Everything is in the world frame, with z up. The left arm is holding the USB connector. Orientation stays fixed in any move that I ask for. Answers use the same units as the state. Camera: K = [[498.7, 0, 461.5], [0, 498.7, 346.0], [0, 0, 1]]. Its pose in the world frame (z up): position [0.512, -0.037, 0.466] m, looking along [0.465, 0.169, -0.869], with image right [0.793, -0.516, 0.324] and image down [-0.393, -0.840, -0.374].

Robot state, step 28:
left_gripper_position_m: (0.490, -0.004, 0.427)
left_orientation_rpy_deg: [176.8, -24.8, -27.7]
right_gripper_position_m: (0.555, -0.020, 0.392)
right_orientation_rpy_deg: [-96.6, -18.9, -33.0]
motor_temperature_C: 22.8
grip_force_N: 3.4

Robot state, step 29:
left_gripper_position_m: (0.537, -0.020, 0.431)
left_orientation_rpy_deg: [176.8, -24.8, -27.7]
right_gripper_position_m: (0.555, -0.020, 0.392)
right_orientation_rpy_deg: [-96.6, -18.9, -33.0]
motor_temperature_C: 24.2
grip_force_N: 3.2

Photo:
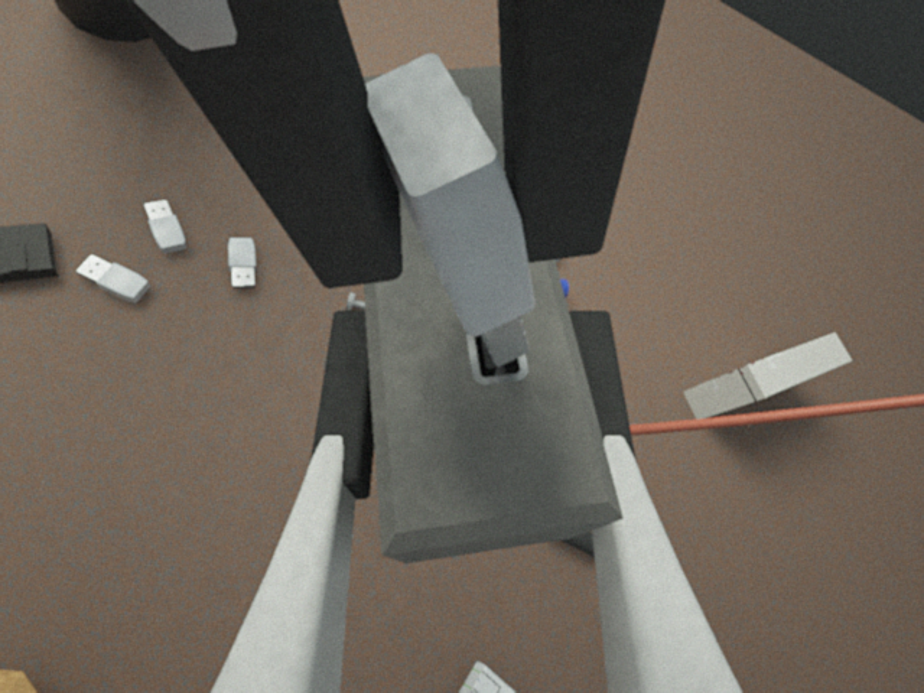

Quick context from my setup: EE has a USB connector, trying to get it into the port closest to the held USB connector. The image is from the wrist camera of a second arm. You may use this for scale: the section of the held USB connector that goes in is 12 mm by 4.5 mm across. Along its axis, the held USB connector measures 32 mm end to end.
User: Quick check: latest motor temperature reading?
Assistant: 24.2 C

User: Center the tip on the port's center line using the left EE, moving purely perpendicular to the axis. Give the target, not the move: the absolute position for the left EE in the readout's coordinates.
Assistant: (0.537, -0.020, 0.431)
